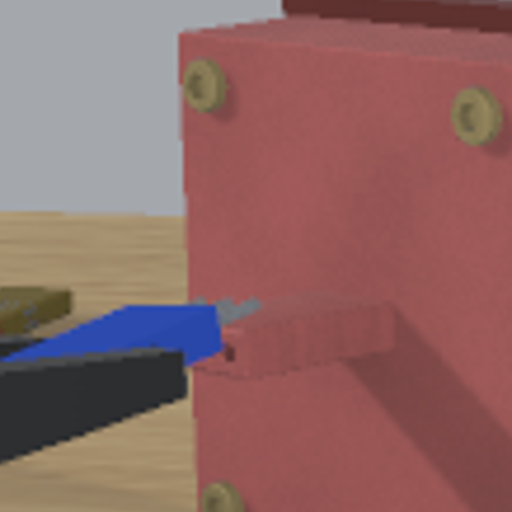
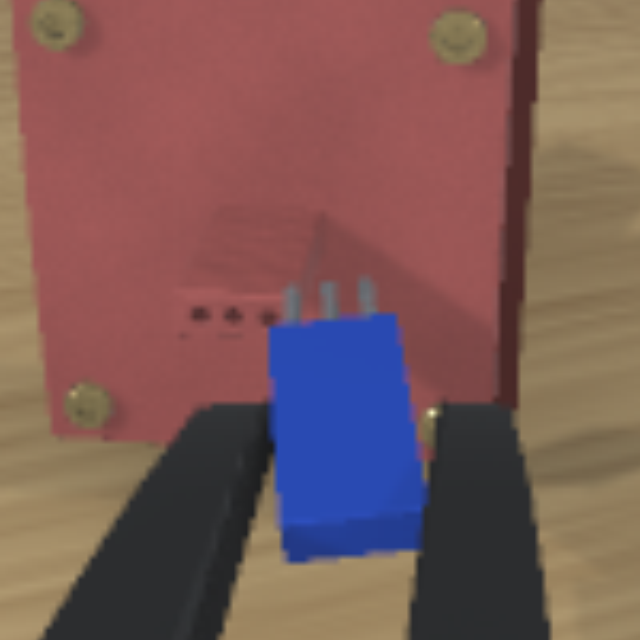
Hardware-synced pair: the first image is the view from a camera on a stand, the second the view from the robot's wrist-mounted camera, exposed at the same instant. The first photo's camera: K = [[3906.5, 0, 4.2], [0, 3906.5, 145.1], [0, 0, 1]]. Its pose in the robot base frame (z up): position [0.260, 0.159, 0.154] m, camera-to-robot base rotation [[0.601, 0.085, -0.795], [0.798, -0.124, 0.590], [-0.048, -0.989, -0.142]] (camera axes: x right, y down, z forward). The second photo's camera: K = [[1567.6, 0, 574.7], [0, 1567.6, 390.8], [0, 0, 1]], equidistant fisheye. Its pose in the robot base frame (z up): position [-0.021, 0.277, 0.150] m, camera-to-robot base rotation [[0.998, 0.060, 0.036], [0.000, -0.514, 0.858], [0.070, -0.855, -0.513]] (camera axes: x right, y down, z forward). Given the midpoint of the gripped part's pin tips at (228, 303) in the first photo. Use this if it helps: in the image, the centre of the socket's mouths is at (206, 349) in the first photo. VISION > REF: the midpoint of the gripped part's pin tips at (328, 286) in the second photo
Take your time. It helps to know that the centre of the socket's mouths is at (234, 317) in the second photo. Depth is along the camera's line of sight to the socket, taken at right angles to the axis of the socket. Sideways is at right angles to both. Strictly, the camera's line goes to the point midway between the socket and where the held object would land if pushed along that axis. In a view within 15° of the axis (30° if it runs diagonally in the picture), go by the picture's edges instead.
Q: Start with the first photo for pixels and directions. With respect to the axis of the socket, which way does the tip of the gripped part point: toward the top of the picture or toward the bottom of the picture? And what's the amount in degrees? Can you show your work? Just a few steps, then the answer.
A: Tip at (228, 303)
10 mm back along its center line: (166, 331)
If it were straight, that would be at (152, 318)
The difference has a component of 15.1 px toward the bottom of the picture
At about 10.07 px/mm, that's 15.1 / 10.07 = 1.5 mm
Its tail end leans asin(1.5 / 10) = 9° that way, so its tip points toward the top of the picture
Final answer: 9 deg up
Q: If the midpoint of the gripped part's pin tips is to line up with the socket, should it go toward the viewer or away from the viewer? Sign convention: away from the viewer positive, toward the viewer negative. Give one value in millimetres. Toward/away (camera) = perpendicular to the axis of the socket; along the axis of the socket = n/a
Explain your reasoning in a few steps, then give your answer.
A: The first photo: tip at (228, 303), socket at (206, 349)
The second photo: tip at (328, 286), socket at (234, 317)
Let g be the gap along the axis, d the offset away from the first photo's camera, and s the offset downward in the first photo
s ≈ -4.2 mm
In the first photo it looks -3.2 mm out along the axis: 0.78 g + 0.62 d = -3.2
In the second photo it looks 7.2 mm across the axis (right is positive): -0.82 d + 0.58 s = 7.2
Solving: g = 5.2 mm, d = -11.8 mm
Final answer: 11.8
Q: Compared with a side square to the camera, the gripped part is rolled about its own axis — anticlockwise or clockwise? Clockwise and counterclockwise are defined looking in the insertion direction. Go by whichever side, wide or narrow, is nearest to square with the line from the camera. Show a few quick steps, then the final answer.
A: Across its tip, its midline runs from (227, 297) to (229, 309)
Square to the camera, that would run from (226, 298) to (231, 309)
So it's rolled about 19° clockwise
Final answer: Clockwise
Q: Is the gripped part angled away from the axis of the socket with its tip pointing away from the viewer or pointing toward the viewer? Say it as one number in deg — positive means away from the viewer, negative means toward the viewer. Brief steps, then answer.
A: If it were straight, the gripped part would be seen about 51° from end-on
It's seen about 42° from end-on
Its tail end leans 51 - 42 = 9° toward the viewer, so its tip points away from the viewer
Final answer: 9
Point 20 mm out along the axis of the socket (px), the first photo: (54, 380)
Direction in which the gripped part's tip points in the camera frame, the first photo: [0.66, -0.24, 0.71]
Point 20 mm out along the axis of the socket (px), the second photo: (192, 424)
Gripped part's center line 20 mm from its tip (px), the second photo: (342, 418)
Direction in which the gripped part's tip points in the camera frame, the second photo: [-0.18, -0.60, 0.77]
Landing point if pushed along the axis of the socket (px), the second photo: (335, 261)
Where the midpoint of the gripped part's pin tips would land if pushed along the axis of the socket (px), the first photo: (268, 296)
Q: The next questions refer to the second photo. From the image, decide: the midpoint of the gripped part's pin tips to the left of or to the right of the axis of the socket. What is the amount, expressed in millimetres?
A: 7.7 mm right
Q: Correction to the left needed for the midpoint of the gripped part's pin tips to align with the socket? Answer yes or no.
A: Yes
